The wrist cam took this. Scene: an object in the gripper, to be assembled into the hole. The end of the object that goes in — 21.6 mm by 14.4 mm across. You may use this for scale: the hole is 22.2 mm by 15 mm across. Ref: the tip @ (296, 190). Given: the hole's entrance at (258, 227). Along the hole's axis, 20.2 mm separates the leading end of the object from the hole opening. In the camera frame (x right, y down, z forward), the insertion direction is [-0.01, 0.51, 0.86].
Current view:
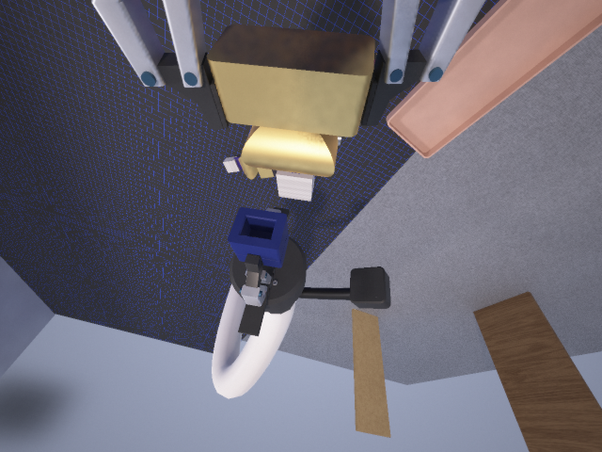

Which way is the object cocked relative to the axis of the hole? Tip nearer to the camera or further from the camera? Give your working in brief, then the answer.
Tip at (296, 190)
50 mm back along its center line: (295, 128)
If it were straight, that would be at (295, 126)
The difference has a component of 2.2 px nearer to the camera
At about 1.32 px/mm, that's 2.2 / 1.32 = 1.7 mm
Its rear end leans asin(1.7 / 50) = 2° that way, so its tip points further from the camera
=> Further

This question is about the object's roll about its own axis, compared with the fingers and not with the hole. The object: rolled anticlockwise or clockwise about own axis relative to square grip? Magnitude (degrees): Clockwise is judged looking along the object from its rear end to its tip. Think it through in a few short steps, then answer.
Across its tip, its midline runs from (282, 188) to (311, 192)
Square in the fingers, that would run from (281, 191) to (311, 190)
So it's rolled about 12° clockwise
=> Clockwise, 12 degrees

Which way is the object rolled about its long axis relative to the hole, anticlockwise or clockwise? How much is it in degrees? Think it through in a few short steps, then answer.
Across its tip, its midline runs from (282, 188) to (311, 192)
Matched to the hole, that would run from (282, 188) to (311, 193)
So it's rolled about 0°
=> 0 degrees

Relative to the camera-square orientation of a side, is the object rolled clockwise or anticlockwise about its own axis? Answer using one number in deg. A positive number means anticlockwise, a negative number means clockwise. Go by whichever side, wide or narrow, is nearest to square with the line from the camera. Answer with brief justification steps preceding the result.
Across its tip, its midline runs from (282, 188) to (311, 192)
Square to the camera, that would run from (281, 191) to (311, 190)
So it's rolled about 12° clockwise
=> -12

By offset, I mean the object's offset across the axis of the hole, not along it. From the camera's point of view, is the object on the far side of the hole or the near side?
The far side

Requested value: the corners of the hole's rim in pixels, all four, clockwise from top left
(246, 216), (275, 220), (270, 238), (240, 233)

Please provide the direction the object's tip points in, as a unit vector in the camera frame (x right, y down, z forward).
[0.00, 0.48, 0.88]

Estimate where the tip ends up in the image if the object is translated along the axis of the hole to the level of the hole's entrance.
(297, 207)
